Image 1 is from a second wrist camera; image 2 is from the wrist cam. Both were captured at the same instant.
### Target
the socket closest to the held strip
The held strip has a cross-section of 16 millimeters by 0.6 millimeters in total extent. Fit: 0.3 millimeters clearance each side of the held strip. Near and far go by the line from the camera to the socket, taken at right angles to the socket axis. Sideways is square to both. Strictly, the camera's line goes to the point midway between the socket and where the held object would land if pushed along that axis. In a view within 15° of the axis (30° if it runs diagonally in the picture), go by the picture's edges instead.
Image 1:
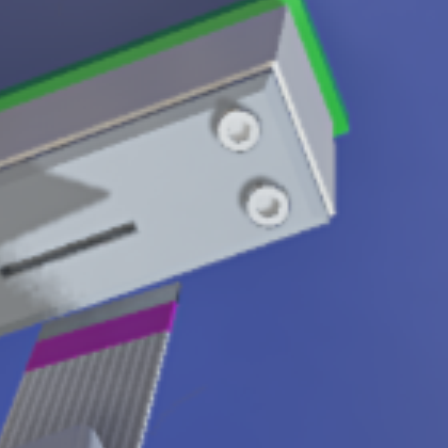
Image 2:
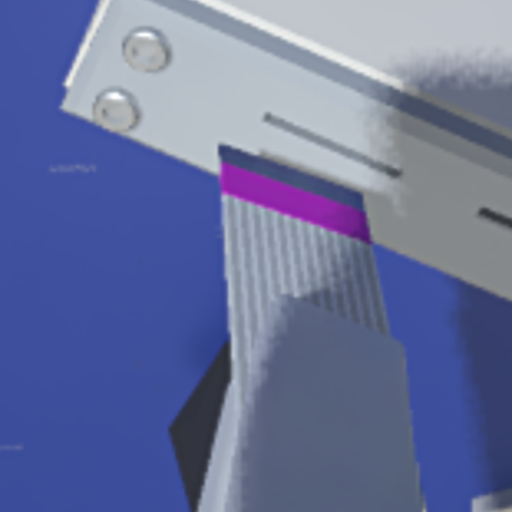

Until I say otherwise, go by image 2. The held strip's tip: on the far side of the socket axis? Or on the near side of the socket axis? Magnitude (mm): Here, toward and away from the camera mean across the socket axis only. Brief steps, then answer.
Image 2: tip at (290, 170), socket at (332, 148)
Image 1: tip at (111, 304), socket at (66, 250)
Let g be the gap along the axis, d the offset away from image 2's camera, and s the offset to the right in image 2
s ≈ -4.0 mm
In image 2 it looks 2.9 mm out along the axis: 0.6 g + 0.8 d + 0.01 s = 2.9
In image 1 it looks 7.0 mm across the axis (right is positive): -0.92 d - 0.38 s = 7.0
Solving: g = 12.8 mm, d = -6.0 mm
So: Near side, 6.0 mm
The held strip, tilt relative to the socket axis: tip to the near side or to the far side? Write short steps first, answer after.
If it were straight, the held strip would be seen about 38° from end-on
It's seen about 30° from end-on
Its tail end leans 38 - 30 = 8° to the near side, so its tip points to the far side
So: Far side
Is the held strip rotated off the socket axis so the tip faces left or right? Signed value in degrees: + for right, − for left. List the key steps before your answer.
Tip at (290, 170)
20 mm back along its center line: (305, 278)
If it were straight, that would be at (264, 301)
The difference has a component of 36.3 px right
At about 10.79 px/mm, that's 36.3 / 10.79 = 3.4 mm
Its tail end leans asin(3.4 / 20) = 10° that way, so its tip points left
So: -10
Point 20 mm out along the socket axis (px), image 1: (37, 299)
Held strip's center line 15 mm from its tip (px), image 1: (87, 380)
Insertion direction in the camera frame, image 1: [0.13, -0.15, 0.98]
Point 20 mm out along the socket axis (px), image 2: (312, 266)
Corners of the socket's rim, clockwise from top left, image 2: (266, 114), (402, 173), (397, 180), (262, 122)
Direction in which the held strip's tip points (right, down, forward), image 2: [-0.11, -0.37, 0.92]
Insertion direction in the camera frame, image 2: [0.08, -0.49, 0.87]
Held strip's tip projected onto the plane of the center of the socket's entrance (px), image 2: (305, 98)
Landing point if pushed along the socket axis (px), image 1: (126, 272)
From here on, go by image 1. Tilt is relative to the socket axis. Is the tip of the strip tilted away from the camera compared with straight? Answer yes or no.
no
